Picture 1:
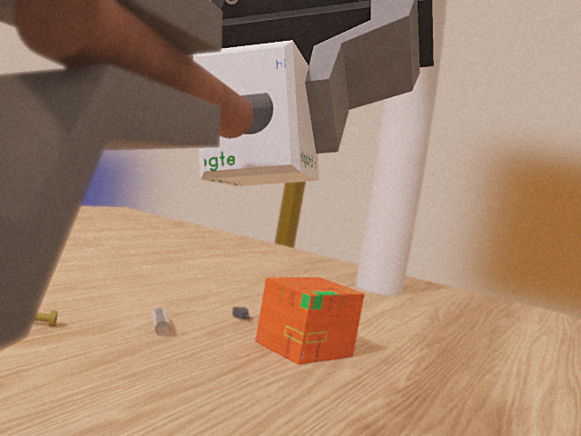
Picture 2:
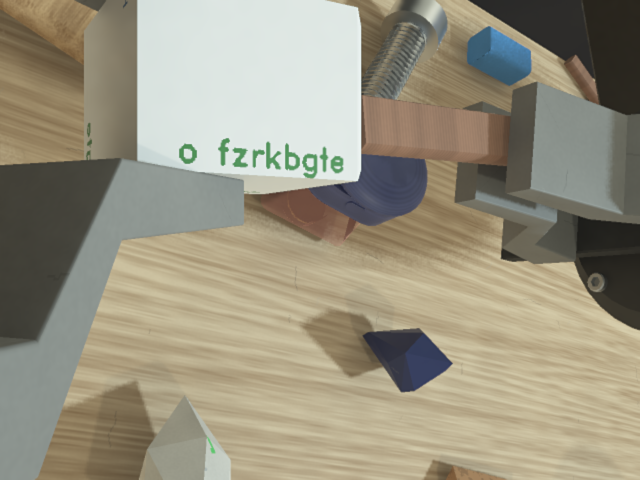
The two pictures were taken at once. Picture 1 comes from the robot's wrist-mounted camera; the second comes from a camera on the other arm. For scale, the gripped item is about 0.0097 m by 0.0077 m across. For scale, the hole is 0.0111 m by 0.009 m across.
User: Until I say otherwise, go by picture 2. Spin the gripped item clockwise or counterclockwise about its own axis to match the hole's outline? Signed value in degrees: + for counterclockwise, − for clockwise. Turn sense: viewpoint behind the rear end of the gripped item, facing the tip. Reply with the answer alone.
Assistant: 7

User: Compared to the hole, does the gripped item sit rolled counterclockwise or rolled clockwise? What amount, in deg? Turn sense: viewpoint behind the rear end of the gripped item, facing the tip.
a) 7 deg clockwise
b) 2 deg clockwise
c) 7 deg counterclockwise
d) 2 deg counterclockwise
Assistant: a

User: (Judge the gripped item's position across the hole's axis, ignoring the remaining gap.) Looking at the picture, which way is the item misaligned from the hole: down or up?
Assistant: Down
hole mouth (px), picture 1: [249, 109]
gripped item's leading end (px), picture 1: [230, 115]
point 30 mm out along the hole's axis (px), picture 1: [204, 78]
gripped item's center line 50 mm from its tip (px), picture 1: [112, 45]
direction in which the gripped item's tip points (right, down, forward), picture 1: [0.19, 0.00, 0.98]
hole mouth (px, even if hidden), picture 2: [312, 105]
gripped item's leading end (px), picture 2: [354, 123]
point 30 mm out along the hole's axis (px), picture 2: [455, 123]
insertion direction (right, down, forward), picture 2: [-0.86, 0.00, -0.52]
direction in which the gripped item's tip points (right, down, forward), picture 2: [-0.86, 0.00, -0.52]
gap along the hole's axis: 9.9 mm
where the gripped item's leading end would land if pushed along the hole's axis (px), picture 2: [303, 118]
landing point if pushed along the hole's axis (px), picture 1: [243, 123]
